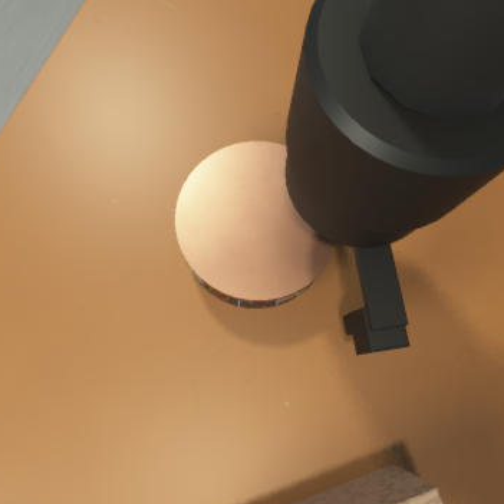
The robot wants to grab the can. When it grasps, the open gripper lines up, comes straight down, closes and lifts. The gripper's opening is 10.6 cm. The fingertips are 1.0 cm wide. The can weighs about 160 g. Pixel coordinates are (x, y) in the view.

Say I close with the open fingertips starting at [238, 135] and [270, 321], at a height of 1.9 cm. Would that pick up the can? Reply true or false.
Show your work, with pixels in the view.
Way in: clear.
The fingers overlap it by 1.6 cm from their tips.
Width at the pads: 8.4 cm
Once gripped, the pads press on it head-on.
Weight: about 160 g
Center of mass: [256, 227], 0.1 cm horizontally from the middle of where it's gripped
The pads can hold that.
Answer: true
